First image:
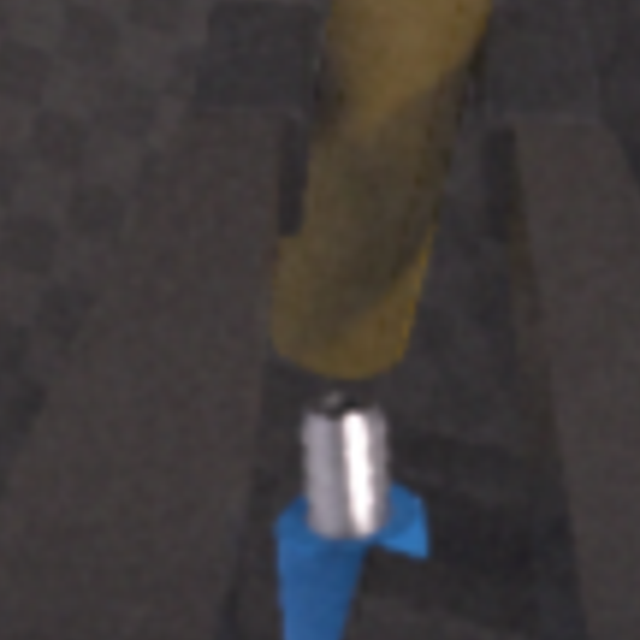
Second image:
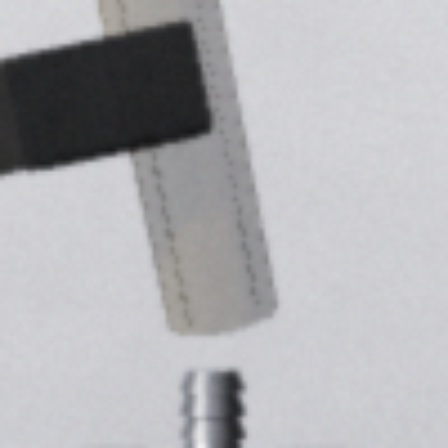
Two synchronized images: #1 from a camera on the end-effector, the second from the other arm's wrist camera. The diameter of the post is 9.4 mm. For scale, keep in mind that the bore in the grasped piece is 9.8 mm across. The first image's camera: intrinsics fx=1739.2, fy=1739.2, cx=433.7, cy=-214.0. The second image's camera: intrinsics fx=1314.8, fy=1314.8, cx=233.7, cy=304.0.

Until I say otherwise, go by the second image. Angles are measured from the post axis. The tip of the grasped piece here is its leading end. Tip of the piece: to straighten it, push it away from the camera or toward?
Toward

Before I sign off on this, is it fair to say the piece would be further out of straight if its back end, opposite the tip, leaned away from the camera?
No

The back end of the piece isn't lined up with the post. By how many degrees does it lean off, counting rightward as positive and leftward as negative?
-11°

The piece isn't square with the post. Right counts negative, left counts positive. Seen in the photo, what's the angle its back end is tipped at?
11°
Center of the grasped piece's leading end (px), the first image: (334, 333)
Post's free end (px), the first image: (341, 403)
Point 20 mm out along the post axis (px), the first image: (327, 222)
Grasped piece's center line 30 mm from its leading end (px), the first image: (391, 87)
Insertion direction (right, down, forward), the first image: [0.07, 0.99, 0.11]
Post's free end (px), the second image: (212, 369)
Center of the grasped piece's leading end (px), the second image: (223, 317)
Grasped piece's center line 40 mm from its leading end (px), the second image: (163, 24)
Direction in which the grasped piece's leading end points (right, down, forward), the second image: [0.19, 0.94, 0.29]
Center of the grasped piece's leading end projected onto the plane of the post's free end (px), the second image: (224, 369)
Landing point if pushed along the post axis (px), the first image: (339, 396)
